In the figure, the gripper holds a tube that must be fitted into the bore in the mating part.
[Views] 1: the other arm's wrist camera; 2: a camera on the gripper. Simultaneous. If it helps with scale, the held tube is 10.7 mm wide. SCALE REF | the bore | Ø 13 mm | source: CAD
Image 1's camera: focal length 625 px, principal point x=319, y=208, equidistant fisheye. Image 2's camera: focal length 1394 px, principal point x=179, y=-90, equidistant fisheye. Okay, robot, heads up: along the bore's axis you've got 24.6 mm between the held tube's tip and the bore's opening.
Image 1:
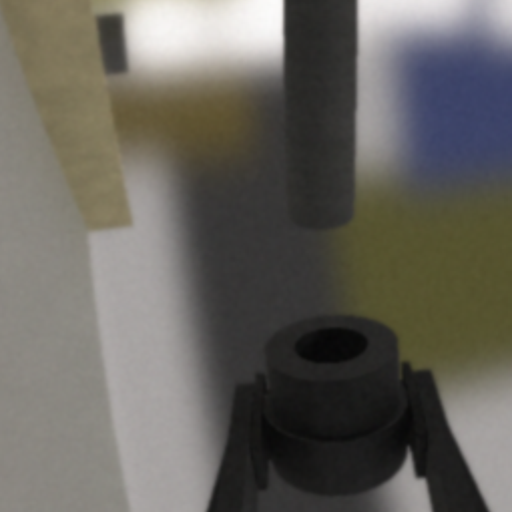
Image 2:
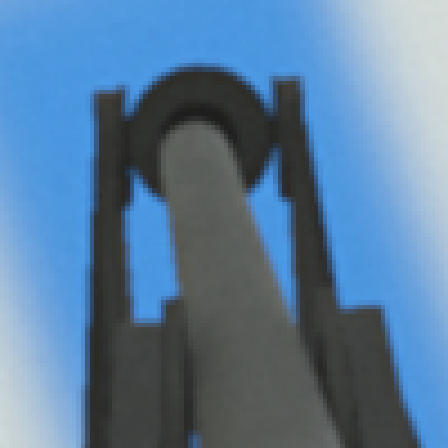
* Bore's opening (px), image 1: x=331, y=344
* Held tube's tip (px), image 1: x=320, y=213
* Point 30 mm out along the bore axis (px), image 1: x=318, y=177
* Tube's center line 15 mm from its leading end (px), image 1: x=320, y=123
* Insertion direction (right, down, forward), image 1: [0.07, 0.96, 0.29]
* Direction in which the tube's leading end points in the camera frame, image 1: [0.00, 0.89, 0.45]
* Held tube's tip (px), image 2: x=195, y=157
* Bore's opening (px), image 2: x=199, y=140
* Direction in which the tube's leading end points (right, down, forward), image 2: [-0.04, -0.04, 1.00]
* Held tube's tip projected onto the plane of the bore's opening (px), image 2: x=199, y=151
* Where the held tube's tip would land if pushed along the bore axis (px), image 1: x=331, y=350
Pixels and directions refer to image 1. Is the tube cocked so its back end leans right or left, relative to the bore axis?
Right
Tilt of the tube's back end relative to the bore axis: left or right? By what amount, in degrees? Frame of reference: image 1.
4° right
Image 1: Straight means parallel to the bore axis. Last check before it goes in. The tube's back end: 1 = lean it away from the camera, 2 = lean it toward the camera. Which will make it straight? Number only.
1
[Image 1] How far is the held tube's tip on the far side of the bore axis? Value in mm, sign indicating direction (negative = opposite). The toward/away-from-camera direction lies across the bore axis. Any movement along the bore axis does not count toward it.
-2
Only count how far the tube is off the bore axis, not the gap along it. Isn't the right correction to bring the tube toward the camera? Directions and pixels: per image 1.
No
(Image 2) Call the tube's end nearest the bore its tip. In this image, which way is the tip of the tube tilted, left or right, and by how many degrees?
Left, 5 degrees
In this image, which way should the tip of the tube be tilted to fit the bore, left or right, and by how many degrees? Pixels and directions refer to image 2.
Right, 5 degrees
